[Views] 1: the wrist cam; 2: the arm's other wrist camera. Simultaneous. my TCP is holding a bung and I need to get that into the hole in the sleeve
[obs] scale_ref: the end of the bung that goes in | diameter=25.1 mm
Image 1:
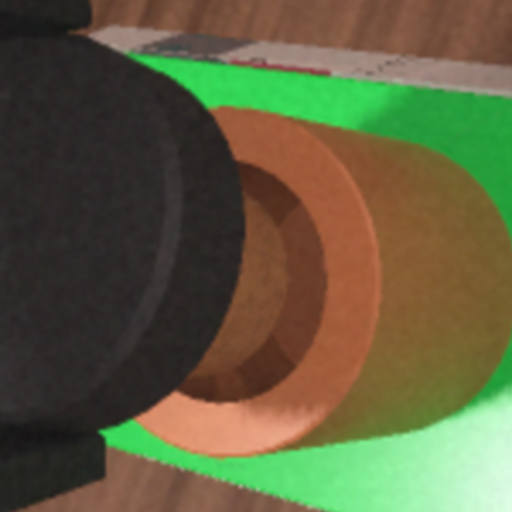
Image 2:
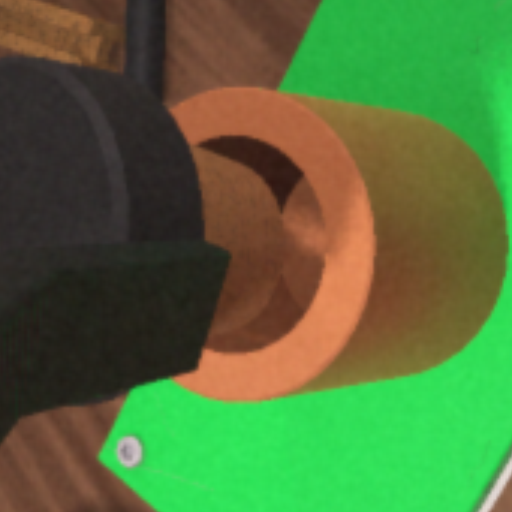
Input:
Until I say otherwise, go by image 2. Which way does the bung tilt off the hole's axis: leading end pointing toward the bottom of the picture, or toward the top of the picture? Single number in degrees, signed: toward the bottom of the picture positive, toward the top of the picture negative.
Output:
+3
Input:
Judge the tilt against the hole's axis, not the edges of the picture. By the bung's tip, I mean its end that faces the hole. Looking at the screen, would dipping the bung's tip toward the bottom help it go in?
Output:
No
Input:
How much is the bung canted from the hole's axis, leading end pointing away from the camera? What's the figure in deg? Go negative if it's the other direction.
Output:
-7
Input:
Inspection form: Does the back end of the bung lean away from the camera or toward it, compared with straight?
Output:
The back end leans 7° away from the camera.
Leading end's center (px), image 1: (202, 280)
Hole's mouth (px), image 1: (217, 281)
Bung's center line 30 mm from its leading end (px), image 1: (26, 227)
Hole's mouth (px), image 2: (229, 244)
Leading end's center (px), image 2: (216, 246)
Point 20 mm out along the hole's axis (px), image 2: (125, 244)
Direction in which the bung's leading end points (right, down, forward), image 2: [0.73, 0.07, 0.68]
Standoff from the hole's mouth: 2.6 mm
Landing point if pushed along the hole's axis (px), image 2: (228, 246)
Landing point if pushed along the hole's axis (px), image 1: (215, 281)
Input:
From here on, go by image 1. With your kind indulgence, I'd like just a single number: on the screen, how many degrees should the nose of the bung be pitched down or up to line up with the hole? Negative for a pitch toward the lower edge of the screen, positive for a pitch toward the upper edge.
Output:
+8°
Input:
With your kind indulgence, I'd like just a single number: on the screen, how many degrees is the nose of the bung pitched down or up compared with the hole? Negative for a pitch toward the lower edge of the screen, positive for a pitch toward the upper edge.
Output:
-8°
